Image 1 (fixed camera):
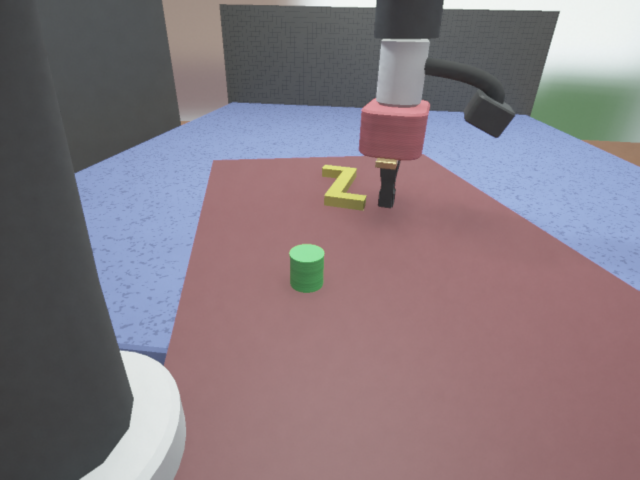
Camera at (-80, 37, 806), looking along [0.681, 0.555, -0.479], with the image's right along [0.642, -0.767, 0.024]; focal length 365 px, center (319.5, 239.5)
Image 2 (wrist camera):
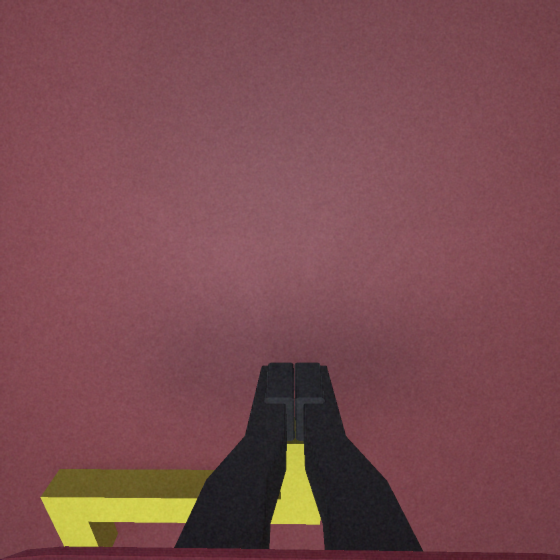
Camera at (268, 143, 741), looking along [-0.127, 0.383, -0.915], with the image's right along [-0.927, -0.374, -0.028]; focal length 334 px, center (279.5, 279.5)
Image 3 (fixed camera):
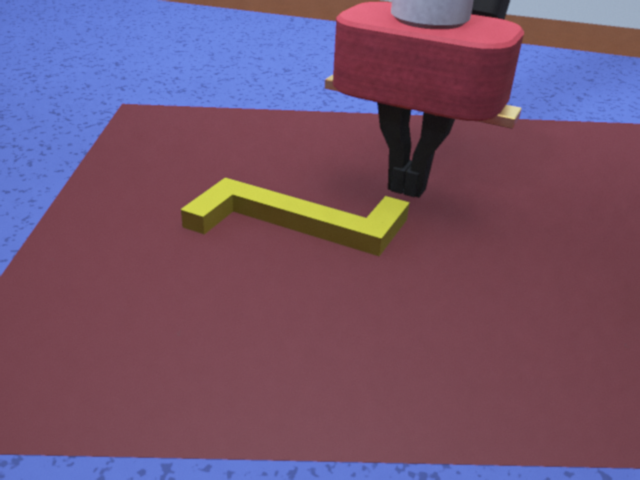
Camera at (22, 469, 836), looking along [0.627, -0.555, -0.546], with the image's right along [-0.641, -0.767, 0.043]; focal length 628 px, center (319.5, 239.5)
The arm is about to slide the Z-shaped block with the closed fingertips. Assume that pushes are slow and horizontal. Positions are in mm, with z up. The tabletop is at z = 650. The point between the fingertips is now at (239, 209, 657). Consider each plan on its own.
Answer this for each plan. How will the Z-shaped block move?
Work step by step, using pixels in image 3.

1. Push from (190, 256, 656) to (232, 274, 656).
Center of mass: (297, 214)
Path: (412, 253) to (332, 229)
Looking along the push, its line passes 4 mm left of the center of mass.
That leaves almost no lever to turn it.
Answer: It slides along with almost no turn.

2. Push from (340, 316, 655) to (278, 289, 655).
Center of mass: (297, 214)
Path: (164, 176) to (260, 204)
The line of the push goes through the center of mass.
That leaves almost no lever to turn it.
Answer: It slides along with almost no turn.

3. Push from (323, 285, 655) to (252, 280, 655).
Center of mass: (297, 214)
Path: (222, 172) to (300, 218)
Looking along the push, its line passes 1 mm right of the center of mass.
The fingertip meets that side 71° from head-on, so it slides along it, and the force ends up right of the center of mass.
That turns it counterclockwise.
Answer: It slides, and turns counterclockwise by about 15° (seen from above).

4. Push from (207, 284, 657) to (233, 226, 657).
Center of mass: (297, 214)
Path: (348, 255) to (393, 202)
Looking along the push, its line passes 42 mm right of the center of mass.
Pushing on the right turns it counterclockwise.
Answer: It slides, and turns counterclockwise by about 40° (seen from above).

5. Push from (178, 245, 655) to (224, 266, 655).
Center of mass: (297, 214)
Path: (443, 259) to (353, 232)
The line of the push goes through the center of mass.
That leaves almost no lever to turn it.
Answer: It slides along with almost no turn.

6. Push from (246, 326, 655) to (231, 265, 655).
Center of mass: (297, 214)
Path: (236, 250) to (346, 226)
Looking along the push, its line passes 20 mm right of the center of mass.
Pushing on the right turns it counterclockwise.
Answer: It slides, and turns counterclockwise by about 15° (seen from above).

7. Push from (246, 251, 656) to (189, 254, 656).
Center of mass: (297, 214)
Path: (346, 205) to (417, 253)
Looking along the push, its line passes 29 mm left of the center of mass.
Pushing on the left turns it clockwise.
Answer: It slides, and turns clockwise by about 25° (seen from above).

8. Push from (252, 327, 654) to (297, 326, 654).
Center of mass: (297, 214)
Path: (228, 248) to (185, 212)
Looking along the push, its line passes 48 mm left of the center of mass.
Pushing on the left turns it clockwise.
Answer: It slides, and turns clockwise by about 20° (seen from above).
